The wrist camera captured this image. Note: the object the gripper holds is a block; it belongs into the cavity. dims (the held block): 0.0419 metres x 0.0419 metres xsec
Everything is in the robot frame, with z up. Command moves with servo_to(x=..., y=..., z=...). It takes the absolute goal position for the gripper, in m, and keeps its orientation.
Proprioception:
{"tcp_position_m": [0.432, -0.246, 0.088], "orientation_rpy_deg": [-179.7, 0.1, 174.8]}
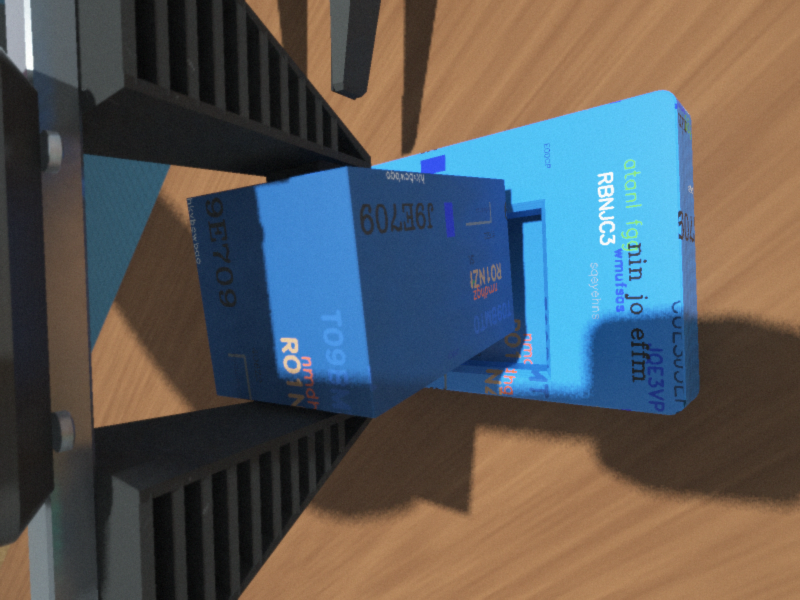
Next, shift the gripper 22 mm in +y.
servo_to(x=0.432, y=-0.224, z=0.088)
